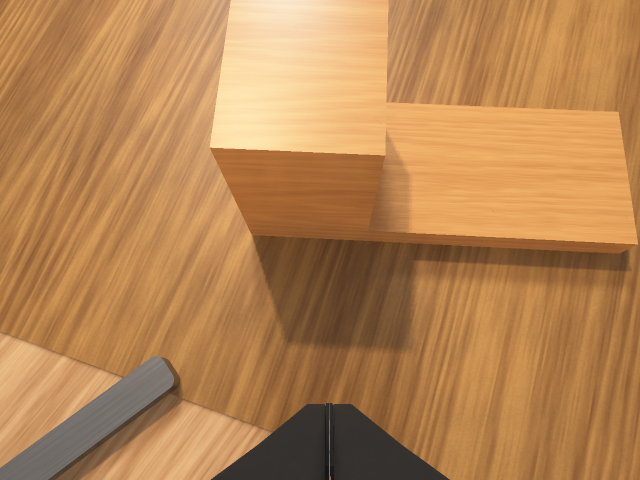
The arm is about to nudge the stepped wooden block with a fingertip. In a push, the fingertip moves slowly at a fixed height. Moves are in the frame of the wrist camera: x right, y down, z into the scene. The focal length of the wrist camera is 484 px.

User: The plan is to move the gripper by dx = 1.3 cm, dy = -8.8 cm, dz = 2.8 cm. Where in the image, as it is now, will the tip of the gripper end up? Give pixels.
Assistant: [364, 131]

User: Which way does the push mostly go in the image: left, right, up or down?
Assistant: up

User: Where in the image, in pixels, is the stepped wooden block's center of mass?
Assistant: [364, 143]

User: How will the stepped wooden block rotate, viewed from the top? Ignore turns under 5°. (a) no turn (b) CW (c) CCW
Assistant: a

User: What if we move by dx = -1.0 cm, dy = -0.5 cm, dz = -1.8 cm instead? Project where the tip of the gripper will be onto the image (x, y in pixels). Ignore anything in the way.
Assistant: [290, 415]

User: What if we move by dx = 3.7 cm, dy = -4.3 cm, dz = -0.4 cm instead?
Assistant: [459, 264]
